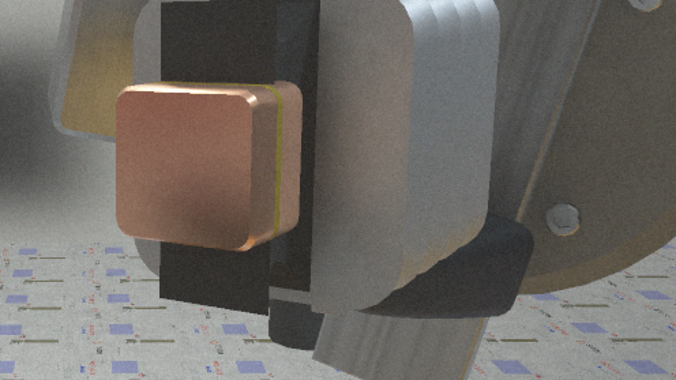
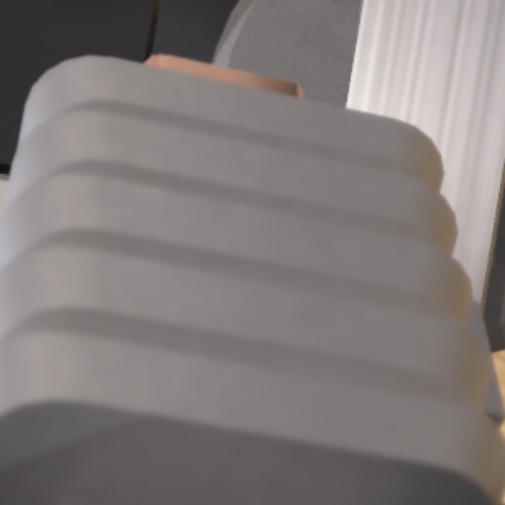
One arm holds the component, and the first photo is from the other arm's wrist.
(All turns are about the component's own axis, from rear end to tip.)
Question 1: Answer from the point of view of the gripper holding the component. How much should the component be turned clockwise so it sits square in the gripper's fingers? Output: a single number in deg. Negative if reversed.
-14
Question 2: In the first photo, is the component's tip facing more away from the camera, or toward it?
Toward
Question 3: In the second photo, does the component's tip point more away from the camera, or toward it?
Away
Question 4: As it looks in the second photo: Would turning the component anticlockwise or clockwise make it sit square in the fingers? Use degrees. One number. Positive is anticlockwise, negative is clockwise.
14
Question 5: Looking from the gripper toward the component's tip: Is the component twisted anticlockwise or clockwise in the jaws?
Clockwise
